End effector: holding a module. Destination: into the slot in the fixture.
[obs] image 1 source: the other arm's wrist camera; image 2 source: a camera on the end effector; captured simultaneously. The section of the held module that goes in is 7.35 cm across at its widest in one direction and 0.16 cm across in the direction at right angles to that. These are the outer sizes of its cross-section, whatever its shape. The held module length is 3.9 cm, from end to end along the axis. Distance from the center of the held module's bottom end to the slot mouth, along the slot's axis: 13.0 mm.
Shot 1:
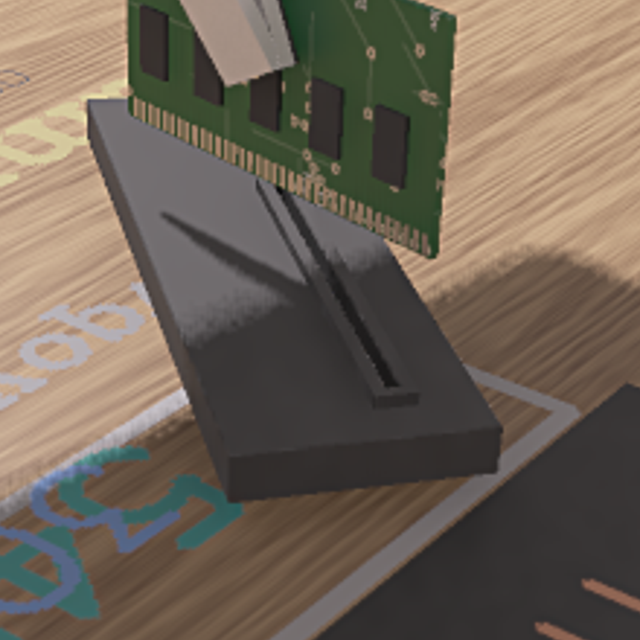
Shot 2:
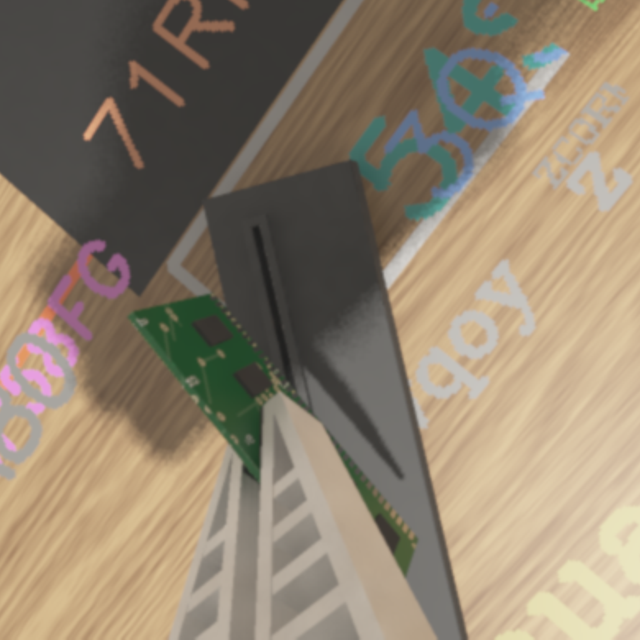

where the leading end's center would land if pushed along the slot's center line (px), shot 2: (324,399)
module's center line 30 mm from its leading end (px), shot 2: (266,451)
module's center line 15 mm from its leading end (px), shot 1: (274,96)
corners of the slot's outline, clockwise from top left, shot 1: (273,183), (284,182), (397,381), (384,383)
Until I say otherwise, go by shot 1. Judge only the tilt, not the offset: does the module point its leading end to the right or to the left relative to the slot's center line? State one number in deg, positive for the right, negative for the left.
0
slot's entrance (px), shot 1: (329,273)
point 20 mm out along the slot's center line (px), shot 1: (335,162)
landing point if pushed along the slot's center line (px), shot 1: (270,251)
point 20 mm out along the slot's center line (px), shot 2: (259,385)
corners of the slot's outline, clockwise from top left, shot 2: (252,231), (259,229), (322,506), (314,507)
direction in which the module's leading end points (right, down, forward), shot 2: [0.30, -0.03, 0.95]
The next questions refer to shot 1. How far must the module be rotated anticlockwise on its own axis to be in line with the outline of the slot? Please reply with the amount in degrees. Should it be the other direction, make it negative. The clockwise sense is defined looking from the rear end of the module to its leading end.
-29
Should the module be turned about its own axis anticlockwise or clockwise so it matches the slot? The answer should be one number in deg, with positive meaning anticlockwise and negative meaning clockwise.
-29
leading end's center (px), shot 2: (309,412)
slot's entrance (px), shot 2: (287,368)
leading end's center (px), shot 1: (272,181)
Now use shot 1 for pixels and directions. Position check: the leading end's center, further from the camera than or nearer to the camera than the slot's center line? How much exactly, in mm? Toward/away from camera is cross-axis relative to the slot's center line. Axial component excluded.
further, 7.1 mm
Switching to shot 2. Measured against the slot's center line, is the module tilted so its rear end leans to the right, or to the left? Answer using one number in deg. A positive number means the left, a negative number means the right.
0
